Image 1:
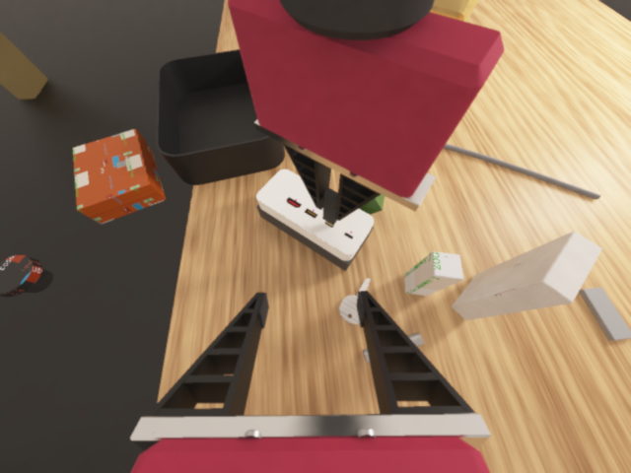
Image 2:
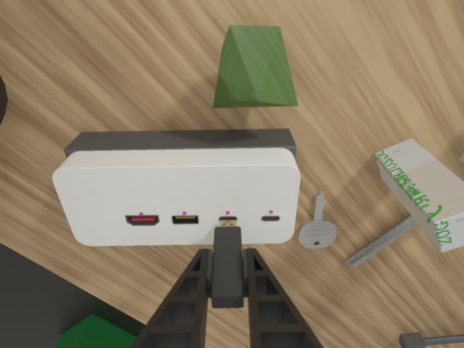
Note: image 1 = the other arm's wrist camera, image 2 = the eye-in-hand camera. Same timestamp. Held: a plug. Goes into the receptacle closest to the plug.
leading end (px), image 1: (329, 223)
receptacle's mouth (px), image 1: (329, 224)
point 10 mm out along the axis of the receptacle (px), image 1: (330, 218)
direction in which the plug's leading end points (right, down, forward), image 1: [0.00, 0.43, 0.90]
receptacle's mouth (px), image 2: (227, 219)
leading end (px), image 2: (227, 221)
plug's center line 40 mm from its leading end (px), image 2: (227, 292)
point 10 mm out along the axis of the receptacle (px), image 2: (227, 233)
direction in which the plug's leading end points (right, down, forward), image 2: [-0.01, -0.53, 0.85]
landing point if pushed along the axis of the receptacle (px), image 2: (227, 219)
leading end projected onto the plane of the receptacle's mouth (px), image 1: (329, 224)

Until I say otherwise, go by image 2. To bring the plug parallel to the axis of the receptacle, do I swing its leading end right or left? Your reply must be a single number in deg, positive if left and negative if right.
0

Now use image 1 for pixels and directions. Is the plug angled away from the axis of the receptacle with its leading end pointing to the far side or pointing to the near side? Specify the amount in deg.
0°
